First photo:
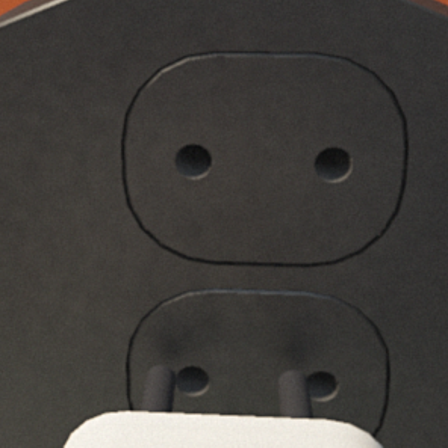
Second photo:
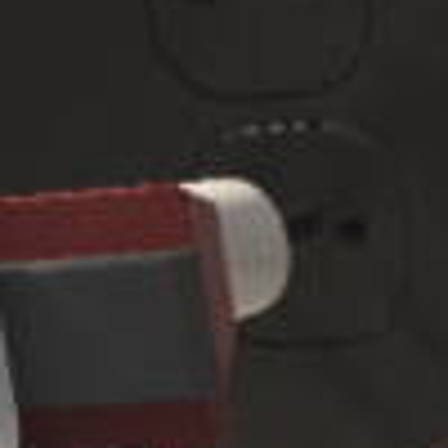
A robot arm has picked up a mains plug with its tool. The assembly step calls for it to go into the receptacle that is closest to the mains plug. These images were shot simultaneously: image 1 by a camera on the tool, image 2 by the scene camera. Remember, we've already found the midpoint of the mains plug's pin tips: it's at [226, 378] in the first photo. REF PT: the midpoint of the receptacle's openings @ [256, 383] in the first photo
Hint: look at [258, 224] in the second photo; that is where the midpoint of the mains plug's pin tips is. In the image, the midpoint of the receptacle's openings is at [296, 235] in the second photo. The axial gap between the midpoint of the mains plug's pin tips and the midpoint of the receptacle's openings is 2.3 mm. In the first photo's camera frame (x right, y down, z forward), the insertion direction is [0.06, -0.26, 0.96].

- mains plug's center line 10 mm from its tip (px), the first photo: [226, 425]
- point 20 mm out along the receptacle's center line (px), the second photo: [208, 263]
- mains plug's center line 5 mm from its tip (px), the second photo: [237, 230]
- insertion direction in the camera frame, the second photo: [0.58, -0.23, 0.78]
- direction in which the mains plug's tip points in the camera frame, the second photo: [0.58, -0.23, 0.78]
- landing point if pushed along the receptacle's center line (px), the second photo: [268, 221]
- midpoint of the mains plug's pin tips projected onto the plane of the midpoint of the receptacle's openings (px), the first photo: [227, 369]

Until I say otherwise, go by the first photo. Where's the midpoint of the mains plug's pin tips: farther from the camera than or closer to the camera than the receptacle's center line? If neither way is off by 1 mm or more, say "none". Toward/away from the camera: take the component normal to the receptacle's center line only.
closer

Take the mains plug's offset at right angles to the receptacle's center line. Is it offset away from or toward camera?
Toward

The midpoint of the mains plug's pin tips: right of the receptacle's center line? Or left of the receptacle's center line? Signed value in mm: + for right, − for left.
-4.3

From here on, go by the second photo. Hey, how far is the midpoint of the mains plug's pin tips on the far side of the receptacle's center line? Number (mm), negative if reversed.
3.9

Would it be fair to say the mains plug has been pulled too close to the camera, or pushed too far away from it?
pushed
